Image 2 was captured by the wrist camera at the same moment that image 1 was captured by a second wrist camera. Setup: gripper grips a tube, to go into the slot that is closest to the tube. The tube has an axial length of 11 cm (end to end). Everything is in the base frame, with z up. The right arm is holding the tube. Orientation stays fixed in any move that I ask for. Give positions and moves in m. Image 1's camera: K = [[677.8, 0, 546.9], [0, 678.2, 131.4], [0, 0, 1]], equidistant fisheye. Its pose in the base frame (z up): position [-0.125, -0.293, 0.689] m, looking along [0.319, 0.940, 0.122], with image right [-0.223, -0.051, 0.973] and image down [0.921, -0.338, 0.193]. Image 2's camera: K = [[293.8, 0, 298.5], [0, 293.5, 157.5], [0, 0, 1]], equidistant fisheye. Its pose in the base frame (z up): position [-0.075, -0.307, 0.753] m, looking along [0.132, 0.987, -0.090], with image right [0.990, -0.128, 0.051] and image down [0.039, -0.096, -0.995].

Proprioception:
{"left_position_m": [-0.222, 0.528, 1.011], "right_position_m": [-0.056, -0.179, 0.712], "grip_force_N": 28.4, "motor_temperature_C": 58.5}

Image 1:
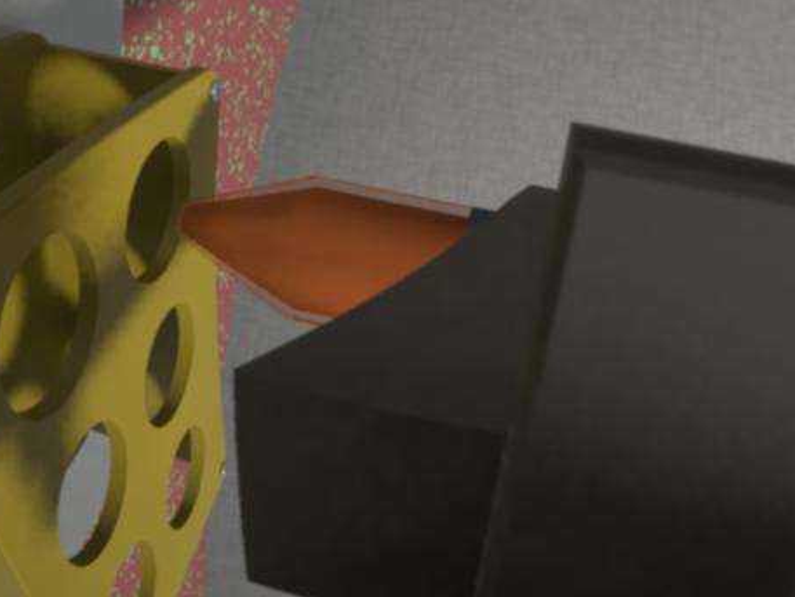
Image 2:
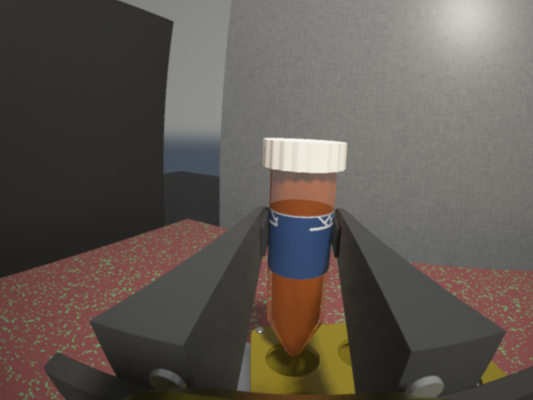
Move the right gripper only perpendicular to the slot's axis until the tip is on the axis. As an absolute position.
[-0.056, -0.178, 0.712]
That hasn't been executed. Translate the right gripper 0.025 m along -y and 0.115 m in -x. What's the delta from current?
[-0.115, -0.025, 0.000]
